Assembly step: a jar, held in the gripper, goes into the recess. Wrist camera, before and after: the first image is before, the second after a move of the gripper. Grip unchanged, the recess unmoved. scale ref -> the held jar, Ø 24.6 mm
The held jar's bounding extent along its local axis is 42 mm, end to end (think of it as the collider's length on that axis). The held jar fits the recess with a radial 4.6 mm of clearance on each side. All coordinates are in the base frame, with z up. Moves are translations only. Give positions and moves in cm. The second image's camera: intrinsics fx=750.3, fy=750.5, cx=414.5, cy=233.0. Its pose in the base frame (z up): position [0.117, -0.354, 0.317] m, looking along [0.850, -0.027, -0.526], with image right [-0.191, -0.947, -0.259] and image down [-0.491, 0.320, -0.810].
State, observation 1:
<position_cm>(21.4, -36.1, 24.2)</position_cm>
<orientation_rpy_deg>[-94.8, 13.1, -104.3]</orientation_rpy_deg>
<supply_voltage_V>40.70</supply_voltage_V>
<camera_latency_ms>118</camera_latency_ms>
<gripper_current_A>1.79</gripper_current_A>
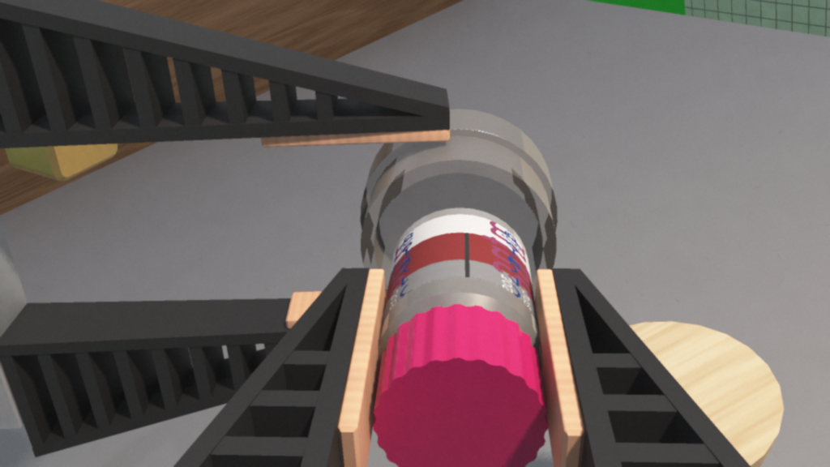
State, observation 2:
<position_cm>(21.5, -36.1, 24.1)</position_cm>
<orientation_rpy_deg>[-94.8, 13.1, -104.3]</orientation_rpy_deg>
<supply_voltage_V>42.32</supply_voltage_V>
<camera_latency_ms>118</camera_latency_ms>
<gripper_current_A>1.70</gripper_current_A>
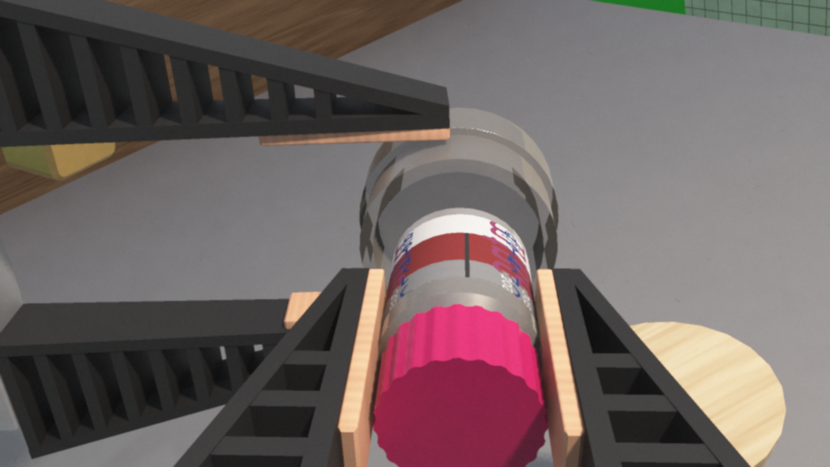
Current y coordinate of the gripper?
-36.1 cm
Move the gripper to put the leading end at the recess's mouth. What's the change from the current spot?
(1.1, -0.1, -0.4)
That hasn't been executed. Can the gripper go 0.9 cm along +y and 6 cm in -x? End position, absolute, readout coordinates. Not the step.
(15.5, -35.2, 24.1)
